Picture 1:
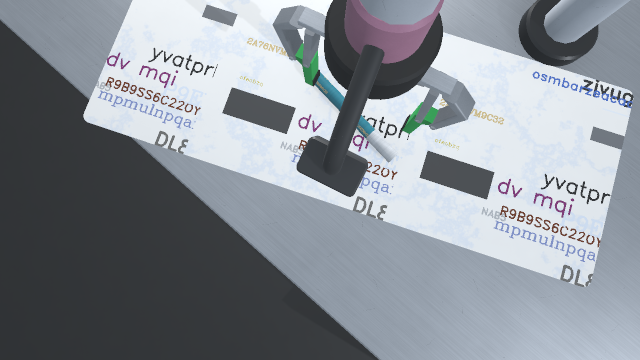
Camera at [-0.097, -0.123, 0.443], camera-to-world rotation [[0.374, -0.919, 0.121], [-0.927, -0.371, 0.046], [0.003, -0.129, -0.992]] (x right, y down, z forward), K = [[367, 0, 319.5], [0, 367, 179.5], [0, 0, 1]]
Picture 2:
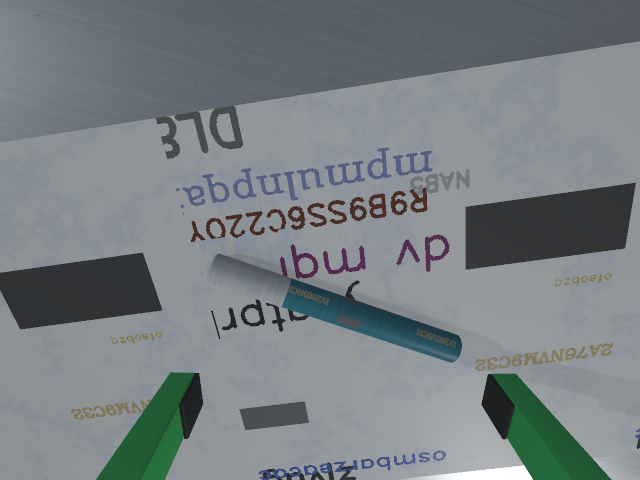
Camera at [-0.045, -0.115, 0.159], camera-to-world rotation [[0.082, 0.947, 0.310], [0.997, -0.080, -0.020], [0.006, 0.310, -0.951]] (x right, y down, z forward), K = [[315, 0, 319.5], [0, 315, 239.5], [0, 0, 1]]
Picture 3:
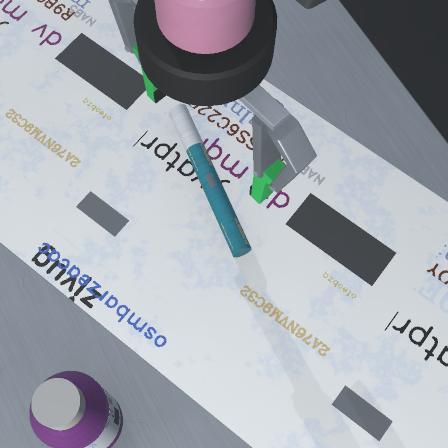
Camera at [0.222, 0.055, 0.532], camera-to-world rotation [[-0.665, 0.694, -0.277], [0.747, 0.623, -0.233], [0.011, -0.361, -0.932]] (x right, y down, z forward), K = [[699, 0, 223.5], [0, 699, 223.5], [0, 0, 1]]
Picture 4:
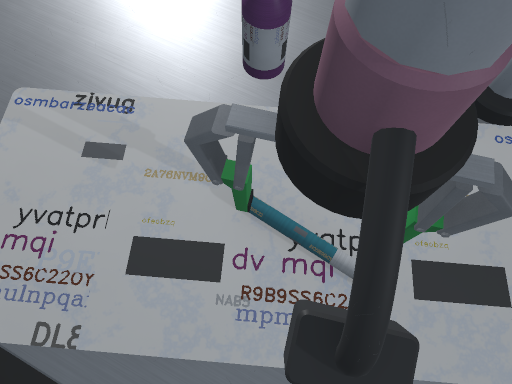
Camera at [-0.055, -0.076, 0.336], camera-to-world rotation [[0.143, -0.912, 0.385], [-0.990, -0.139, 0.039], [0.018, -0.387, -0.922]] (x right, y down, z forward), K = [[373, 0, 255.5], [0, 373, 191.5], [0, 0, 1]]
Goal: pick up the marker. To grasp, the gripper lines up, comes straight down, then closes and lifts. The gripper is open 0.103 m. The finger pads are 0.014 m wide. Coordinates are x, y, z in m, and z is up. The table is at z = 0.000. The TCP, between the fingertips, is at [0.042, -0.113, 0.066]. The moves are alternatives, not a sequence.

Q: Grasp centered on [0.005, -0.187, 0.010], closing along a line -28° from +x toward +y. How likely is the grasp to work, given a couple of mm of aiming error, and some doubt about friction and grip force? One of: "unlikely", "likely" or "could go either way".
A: unlikely

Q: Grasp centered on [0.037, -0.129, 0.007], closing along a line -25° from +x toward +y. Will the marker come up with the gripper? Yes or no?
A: Yes

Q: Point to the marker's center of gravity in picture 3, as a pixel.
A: [208, 178]

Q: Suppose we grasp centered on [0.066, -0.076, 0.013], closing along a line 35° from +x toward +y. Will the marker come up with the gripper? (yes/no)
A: no

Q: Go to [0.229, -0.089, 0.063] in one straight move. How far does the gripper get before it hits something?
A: About 0.172 m

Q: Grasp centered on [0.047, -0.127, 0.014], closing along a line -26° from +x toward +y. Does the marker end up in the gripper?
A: No.

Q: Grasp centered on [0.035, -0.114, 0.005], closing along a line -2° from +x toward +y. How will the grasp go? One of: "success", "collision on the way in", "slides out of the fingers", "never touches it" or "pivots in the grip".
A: success

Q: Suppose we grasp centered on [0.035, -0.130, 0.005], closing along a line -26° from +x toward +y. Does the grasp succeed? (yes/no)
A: yes

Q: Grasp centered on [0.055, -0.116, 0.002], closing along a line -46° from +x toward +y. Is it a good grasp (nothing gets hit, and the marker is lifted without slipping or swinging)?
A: Yes.

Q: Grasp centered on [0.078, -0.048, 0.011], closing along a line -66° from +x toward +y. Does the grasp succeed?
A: No.

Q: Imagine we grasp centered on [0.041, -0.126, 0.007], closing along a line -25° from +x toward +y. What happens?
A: It's held firmly, and lifts cleanly.

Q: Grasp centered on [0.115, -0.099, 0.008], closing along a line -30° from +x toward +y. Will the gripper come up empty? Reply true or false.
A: true

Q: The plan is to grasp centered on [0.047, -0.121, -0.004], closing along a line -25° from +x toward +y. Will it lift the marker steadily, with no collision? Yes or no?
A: No
